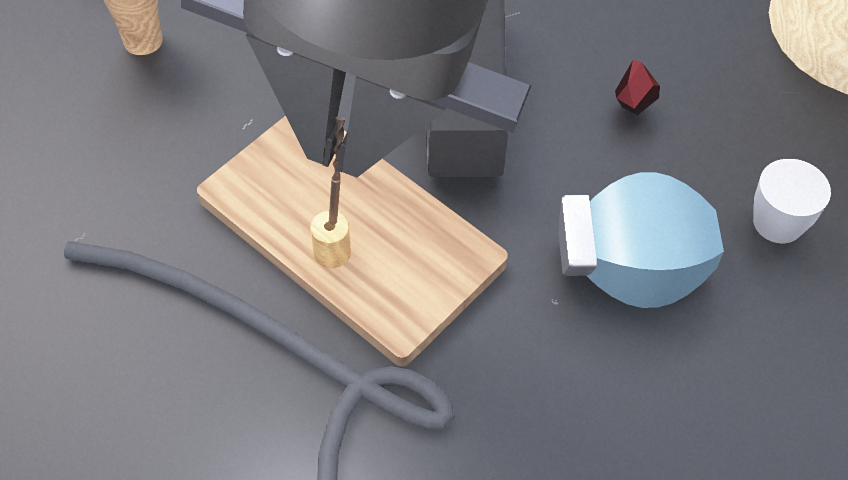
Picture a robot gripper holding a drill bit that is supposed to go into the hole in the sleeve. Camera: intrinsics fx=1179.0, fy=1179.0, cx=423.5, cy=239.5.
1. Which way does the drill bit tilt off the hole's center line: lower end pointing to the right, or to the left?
Left
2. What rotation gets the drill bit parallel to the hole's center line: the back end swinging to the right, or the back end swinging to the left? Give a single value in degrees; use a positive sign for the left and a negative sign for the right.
6
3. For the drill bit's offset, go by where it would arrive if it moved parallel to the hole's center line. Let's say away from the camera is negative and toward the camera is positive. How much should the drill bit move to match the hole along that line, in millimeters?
+1.1 mm
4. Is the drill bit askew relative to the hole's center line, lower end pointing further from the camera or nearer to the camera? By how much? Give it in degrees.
Nearer, 1°
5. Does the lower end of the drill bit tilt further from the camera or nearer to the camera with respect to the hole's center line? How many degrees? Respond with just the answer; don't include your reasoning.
Nearer, 1°
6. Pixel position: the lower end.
[332, 221]
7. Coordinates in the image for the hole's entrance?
[329, 225]
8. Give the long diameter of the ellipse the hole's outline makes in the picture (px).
11 px
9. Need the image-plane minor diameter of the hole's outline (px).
9 px
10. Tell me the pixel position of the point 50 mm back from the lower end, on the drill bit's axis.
[339, 130]
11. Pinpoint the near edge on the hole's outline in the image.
[330, 230]
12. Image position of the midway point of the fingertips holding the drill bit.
[336, 160]
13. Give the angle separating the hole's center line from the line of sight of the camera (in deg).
34°
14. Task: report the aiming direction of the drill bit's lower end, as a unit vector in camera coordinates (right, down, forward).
[-0.11, 0.56, 0.82]
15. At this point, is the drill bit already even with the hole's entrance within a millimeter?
Yes
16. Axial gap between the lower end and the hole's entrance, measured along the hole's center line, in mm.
0.8 mm
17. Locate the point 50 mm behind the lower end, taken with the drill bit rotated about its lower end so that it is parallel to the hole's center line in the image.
[324, 132]
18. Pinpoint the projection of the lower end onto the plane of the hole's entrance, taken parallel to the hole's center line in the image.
[332, 223]
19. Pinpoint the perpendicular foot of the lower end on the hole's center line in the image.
[329, 224]
